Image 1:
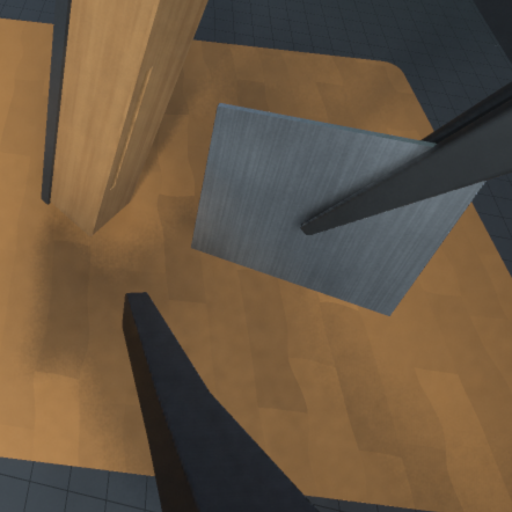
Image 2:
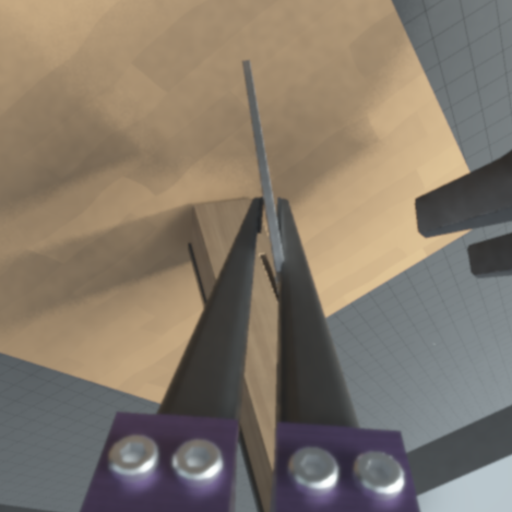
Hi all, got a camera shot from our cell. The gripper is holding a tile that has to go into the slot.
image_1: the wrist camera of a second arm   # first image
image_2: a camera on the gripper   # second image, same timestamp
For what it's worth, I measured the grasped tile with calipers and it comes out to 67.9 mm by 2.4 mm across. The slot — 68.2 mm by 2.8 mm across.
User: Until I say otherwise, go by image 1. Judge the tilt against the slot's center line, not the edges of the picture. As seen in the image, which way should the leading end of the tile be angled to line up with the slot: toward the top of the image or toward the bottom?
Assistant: top
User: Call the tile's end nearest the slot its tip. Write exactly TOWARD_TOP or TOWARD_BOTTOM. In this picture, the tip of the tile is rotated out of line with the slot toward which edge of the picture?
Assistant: TOWARD_BOTTOM
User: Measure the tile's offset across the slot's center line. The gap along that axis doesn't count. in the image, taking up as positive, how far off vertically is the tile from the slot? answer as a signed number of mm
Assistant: +3.1 mm
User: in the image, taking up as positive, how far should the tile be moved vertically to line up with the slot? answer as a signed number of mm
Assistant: -3.1 mm
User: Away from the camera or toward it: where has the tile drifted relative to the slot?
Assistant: Away from it
